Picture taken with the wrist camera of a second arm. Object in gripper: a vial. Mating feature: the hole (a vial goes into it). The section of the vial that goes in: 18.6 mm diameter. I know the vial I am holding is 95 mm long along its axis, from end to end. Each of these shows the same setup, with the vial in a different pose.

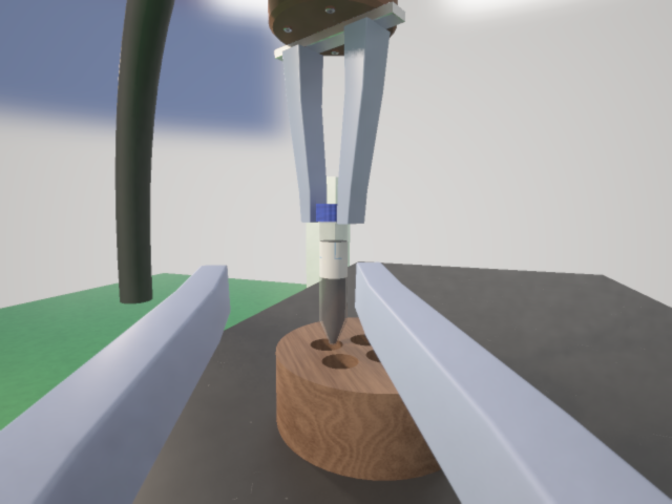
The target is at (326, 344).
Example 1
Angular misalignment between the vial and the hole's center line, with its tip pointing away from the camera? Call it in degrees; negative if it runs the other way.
0
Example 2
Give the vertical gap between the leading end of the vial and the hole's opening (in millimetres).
0.2

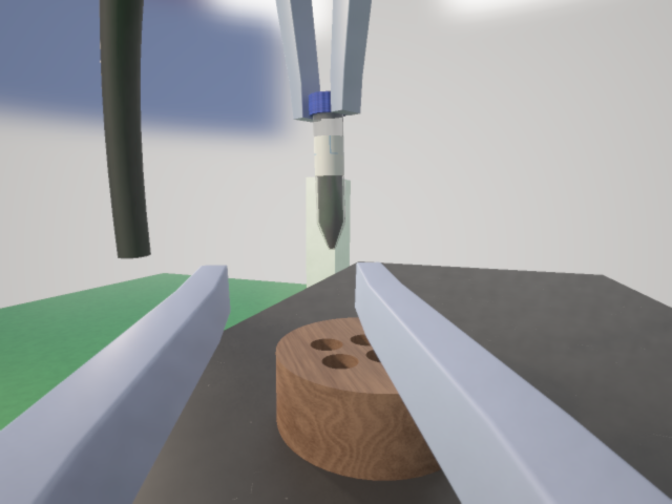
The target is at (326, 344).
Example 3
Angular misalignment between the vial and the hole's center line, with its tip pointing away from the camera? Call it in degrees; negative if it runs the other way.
+3
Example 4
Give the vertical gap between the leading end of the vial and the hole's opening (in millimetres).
65.5

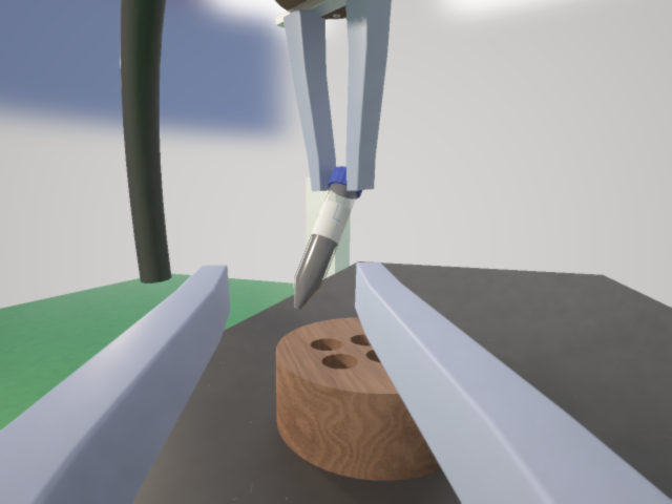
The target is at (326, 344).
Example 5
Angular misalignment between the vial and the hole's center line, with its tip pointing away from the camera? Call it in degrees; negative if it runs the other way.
-19
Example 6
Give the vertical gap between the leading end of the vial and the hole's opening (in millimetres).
30.3

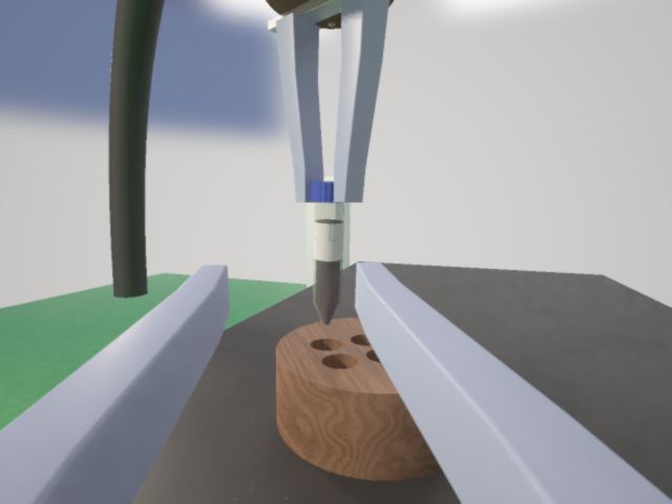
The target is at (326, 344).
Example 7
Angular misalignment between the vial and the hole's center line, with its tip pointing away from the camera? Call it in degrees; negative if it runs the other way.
+7
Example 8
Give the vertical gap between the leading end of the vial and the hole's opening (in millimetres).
13.9

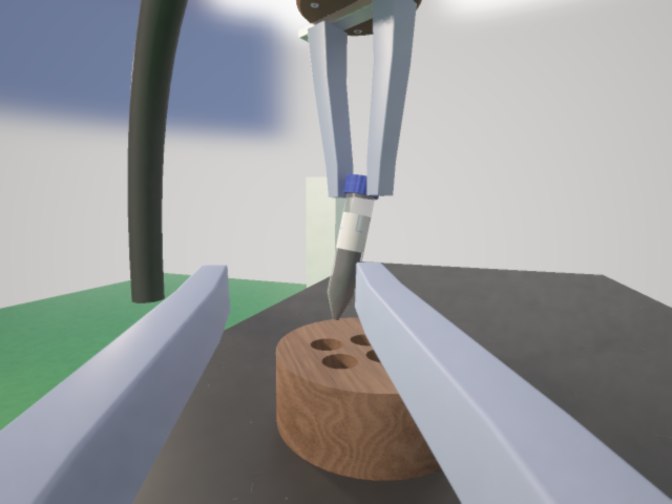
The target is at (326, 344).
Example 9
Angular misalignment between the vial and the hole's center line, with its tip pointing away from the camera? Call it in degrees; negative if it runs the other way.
-5
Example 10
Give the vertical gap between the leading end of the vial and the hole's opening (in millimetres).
18.7

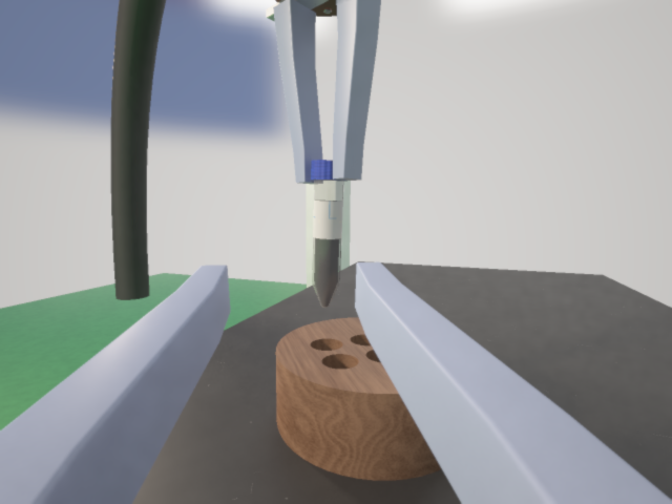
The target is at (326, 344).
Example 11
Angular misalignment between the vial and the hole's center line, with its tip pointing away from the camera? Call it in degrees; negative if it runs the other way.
+3
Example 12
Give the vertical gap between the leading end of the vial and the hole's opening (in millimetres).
26.5

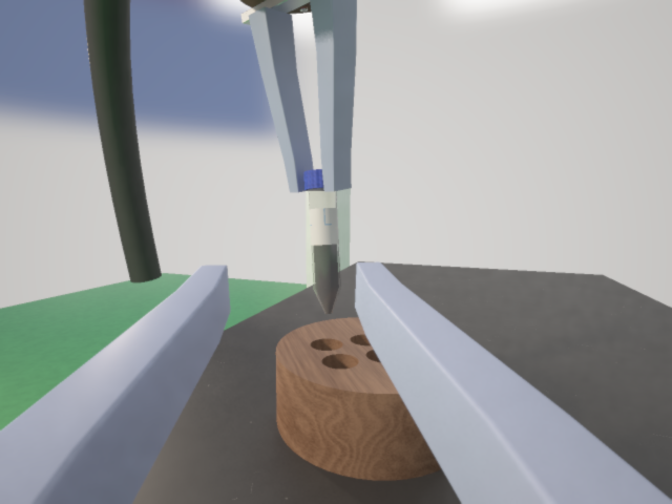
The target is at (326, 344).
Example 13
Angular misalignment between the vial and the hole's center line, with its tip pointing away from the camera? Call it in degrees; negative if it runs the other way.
-3
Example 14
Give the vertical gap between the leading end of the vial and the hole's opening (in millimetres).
21.3

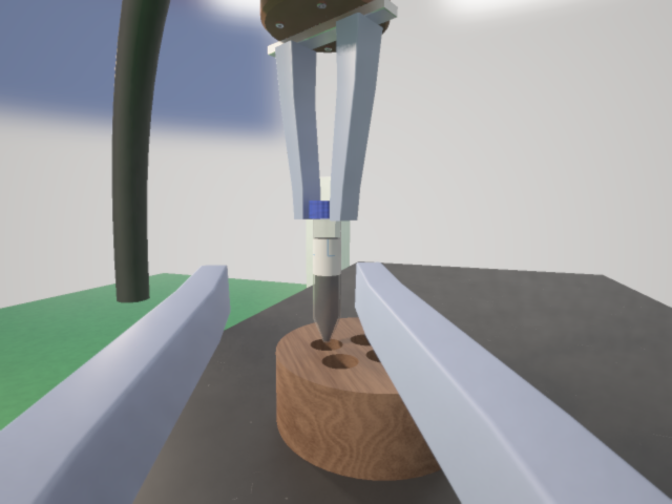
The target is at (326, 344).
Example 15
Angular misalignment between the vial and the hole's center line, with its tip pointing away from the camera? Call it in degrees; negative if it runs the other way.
0
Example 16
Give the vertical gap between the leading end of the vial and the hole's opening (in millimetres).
2.1
